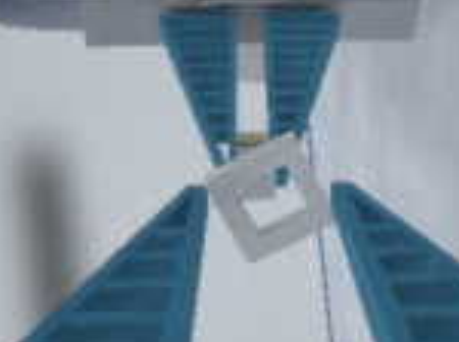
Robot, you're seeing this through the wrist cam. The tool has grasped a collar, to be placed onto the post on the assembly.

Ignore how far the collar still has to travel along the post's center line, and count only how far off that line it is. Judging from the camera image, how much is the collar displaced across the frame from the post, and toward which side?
2.5 mm toward the right
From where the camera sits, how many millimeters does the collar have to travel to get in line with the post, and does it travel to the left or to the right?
2.5 mm, to the left
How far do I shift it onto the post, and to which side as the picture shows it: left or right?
2.5 mm to the left
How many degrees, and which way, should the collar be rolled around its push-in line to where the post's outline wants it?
27° clockwise.
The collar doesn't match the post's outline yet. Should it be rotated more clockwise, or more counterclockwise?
It should be rotated more clockwise.
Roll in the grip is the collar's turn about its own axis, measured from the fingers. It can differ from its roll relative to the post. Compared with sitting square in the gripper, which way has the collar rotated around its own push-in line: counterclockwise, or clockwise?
It has rotated counterclockwise, by 26 degrees.
